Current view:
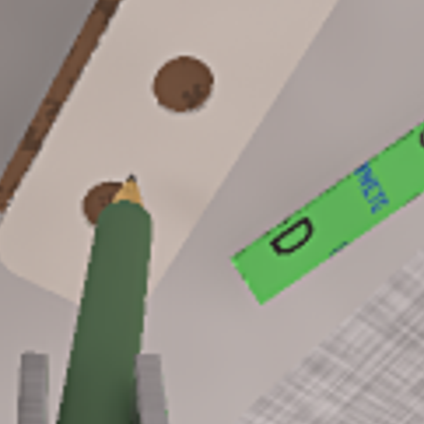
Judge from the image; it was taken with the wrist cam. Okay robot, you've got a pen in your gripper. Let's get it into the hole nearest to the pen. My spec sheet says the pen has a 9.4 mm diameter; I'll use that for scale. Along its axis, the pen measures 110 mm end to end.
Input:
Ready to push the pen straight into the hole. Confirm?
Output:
Not yet. Swing the pen's rear end 6° right, pivoting on its leading end. Shift the pen 4.5 mm left and 8.1 mm away from the camera. Then guide it straight in.
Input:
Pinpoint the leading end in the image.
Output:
(132, 176)
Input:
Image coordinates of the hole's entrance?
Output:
(111, 208)
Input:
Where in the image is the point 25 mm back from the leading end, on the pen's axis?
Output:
(123, 232)
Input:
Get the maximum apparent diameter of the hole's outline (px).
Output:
59 px
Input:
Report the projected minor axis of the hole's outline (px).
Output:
54 px
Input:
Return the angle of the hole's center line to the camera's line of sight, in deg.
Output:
23°
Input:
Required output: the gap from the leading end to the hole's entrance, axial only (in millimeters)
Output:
5.3 mm
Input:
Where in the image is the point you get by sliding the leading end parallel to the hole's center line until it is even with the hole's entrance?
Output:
(130, 166)
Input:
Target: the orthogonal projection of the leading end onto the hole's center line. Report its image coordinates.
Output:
(112, 219)
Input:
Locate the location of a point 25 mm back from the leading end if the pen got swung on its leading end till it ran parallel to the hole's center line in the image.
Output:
(139, 233)
